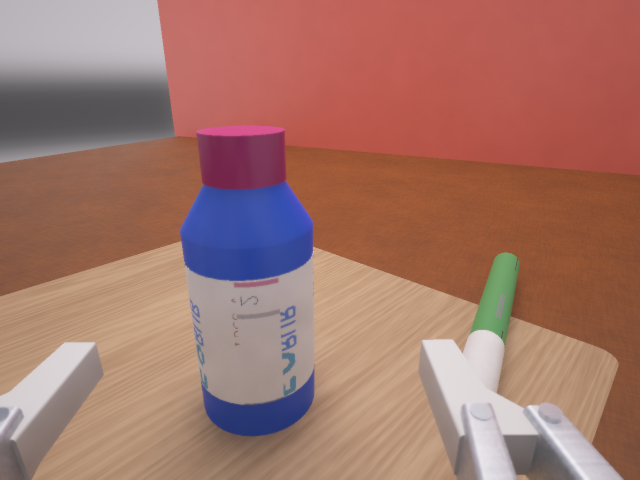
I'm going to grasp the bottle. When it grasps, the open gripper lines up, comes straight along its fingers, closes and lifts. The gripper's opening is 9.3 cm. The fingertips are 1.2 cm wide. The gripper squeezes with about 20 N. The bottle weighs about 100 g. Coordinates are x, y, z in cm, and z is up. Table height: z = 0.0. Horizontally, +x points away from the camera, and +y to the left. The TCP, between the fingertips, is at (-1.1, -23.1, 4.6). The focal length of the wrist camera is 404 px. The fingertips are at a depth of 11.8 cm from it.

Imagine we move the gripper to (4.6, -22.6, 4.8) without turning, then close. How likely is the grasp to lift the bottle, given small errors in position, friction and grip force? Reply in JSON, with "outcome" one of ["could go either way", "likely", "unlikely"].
{"outcome": "likely"}

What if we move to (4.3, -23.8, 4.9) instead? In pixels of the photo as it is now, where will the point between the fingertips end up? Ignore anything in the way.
(293, 269)

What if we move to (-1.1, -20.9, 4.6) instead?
(184, 358)
